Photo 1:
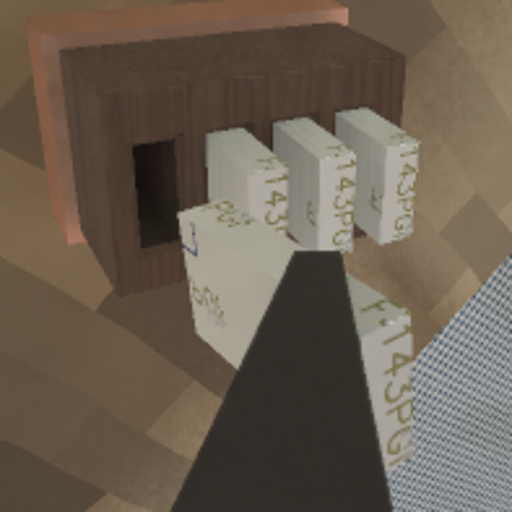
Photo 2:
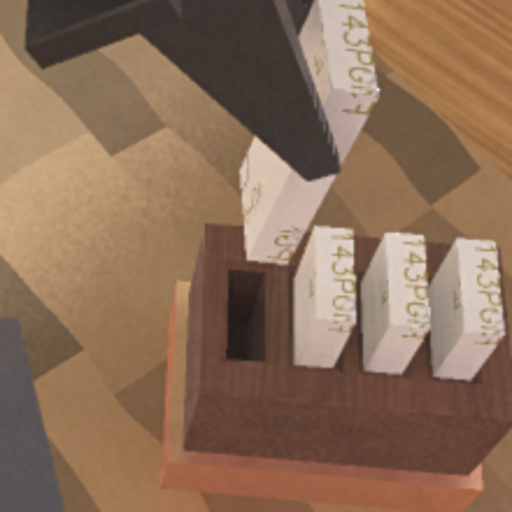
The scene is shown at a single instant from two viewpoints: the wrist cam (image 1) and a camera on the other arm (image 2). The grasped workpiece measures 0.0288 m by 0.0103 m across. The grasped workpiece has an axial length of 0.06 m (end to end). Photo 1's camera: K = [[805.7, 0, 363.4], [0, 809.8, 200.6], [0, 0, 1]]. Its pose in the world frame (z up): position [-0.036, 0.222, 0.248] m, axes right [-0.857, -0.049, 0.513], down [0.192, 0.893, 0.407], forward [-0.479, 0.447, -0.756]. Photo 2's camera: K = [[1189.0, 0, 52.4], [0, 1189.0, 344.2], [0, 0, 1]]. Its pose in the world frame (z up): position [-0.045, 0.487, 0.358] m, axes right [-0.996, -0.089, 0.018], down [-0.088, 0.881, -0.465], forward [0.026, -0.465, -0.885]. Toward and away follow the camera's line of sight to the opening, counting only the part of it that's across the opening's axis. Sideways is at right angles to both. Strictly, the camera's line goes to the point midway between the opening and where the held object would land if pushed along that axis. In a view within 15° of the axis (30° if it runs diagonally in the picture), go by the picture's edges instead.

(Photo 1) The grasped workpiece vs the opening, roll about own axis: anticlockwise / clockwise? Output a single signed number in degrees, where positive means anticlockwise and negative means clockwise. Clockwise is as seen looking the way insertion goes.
3

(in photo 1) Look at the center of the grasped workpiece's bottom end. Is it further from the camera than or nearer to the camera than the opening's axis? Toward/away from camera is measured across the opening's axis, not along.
nearer
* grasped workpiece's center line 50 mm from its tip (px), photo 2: (331, 76)
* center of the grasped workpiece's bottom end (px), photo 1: (208, 266)
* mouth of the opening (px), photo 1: (160, 197)
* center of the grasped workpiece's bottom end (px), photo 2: (262, 217)
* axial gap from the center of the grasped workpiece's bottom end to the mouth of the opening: 42.5 mm
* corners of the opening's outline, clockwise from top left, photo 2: (229, 265), (267, 268), (266, 359), (227, 355)

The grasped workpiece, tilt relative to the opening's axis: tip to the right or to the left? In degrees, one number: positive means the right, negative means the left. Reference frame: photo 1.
-9

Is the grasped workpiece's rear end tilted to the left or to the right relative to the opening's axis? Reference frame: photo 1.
right
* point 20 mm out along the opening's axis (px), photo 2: (259, 275)
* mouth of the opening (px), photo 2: (247, 311)
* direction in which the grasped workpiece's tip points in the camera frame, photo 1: [-0.62, -0.30, 0.73]
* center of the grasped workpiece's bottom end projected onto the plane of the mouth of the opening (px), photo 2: (237, 300)
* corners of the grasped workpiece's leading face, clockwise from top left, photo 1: (177, 212), (222, 198), (237, 315), (196, 332)
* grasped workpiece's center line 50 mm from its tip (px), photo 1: (350, 372)
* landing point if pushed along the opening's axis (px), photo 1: (147, 188)

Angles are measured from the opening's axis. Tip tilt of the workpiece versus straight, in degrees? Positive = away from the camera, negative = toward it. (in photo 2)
-7°
